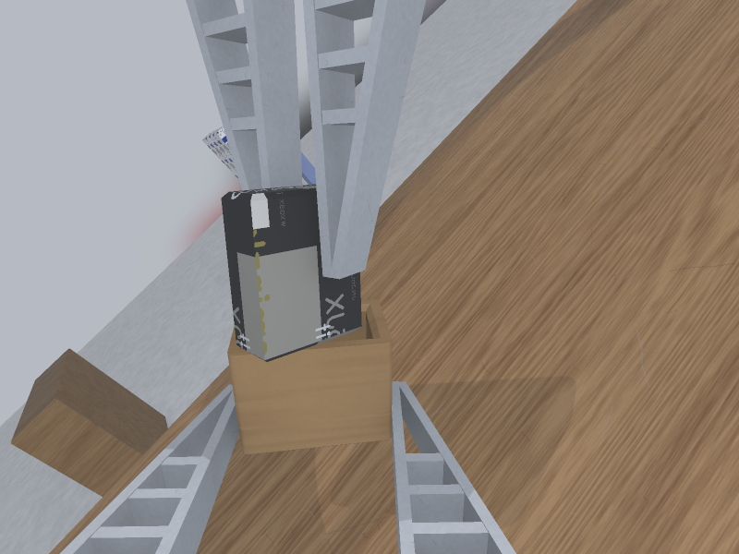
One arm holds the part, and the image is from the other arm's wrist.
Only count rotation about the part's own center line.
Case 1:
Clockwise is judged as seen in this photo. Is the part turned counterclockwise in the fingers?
no
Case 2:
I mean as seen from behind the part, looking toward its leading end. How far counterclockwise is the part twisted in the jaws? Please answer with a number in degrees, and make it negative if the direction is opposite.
-11
